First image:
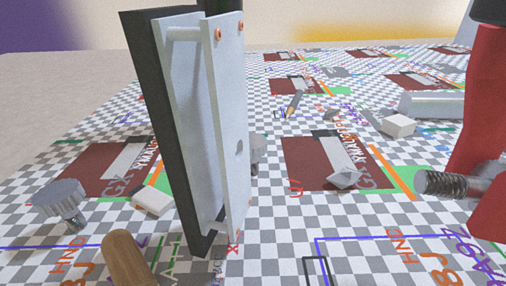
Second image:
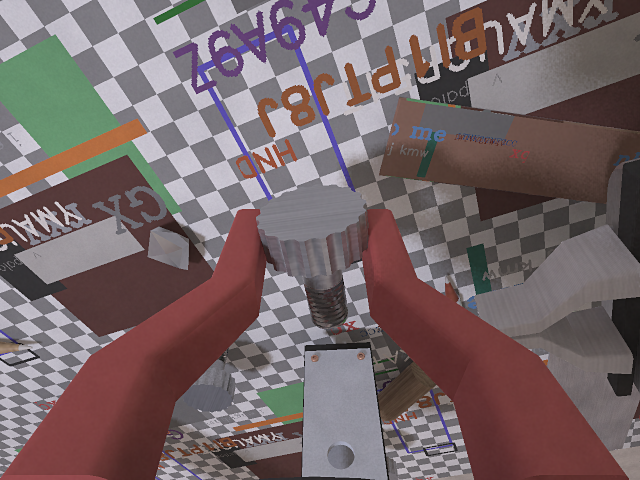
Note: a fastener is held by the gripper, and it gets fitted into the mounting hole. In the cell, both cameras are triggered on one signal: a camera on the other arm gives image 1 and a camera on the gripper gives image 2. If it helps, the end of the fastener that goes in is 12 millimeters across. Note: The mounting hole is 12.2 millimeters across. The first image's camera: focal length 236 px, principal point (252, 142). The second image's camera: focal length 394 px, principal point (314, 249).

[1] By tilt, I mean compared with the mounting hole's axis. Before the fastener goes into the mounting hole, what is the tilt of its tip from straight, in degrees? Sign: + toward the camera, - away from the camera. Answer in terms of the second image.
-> +3°

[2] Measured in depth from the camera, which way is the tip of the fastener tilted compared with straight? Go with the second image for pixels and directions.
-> Toward the camera

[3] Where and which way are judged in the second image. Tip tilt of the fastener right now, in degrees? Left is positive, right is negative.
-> -4°

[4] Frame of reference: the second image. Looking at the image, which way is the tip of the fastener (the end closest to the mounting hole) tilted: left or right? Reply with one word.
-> right

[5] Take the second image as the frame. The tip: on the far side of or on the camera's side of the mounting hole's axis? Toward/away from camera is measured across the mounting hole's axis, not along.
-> Far side

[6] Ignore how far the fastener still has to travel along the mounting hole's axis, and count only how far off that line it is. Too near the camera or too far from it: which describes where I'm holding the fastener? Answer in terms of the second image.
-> Too far from it.
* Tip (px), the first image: (419, 181)
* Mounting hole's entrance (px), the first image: (239, 150)
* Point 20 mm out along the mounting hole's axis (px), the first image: (274, 155)
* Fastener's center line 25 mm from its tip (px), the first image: (481, 190)
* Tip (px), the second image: (329, 316)
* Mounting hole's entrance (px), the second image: (340, 454)
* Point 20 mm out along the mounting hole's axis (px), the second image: (339, 432)
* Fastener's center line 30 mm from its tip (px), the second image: (315, 237)
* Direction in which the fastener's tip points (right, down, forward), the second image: [0.15, 0.81, 0.57]
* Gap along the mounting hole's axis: 88 mm
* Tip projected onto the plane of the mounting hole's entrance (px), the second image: (340, 449)
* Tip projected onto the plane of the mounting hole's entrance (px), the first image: (239, 153)

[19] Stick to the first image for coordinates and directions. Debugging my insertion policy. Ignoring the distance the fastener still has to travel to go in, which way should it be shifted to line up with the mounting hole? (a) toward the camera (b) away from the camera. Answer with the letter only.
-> a

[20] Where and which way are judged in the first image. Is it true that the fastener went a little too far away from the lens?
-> Yes
